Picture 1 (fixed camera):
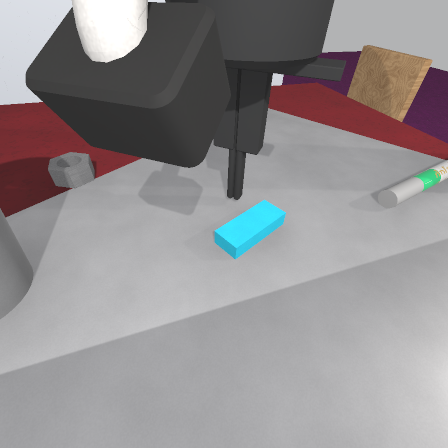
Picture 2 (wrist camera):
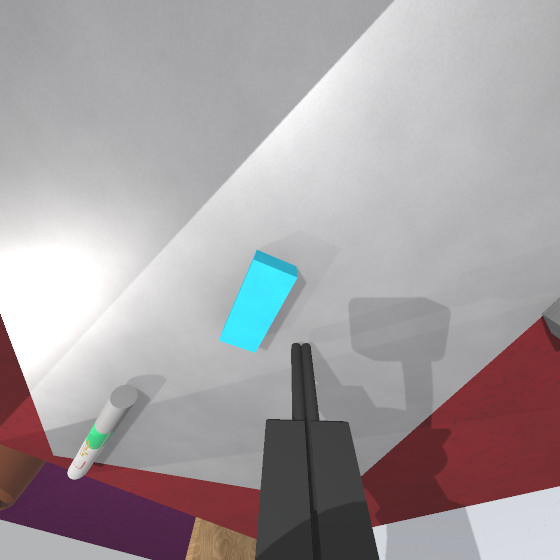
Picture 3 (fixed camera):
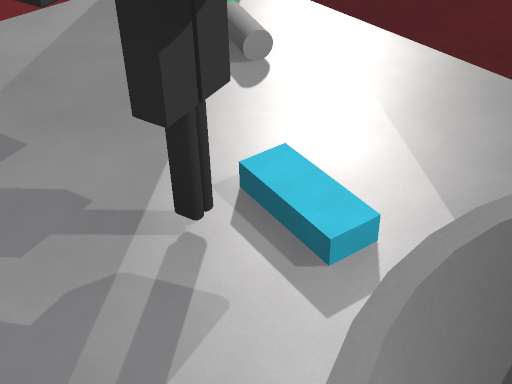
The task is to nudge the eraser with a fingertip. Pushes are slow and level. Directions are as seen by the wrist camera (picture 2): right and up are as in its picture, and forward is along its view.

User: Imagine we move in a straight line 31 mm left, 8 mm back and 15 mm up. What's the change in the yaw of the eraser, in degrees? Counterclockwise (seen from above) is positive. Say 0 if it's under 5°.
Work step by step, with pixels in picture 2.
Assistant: The push goes from (300, 348) to (246, 324).
In picture 2, it goes mostly left.
The center of mass is at (255, 305).
The push's line passes below the center of mass.
Pushing left, below the center of mass, turns it clockwise.
Answer: -27

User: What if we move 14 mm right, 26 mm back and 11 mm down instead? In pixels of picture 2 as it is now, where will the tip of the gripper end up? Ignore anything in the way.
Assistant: (333, 386)
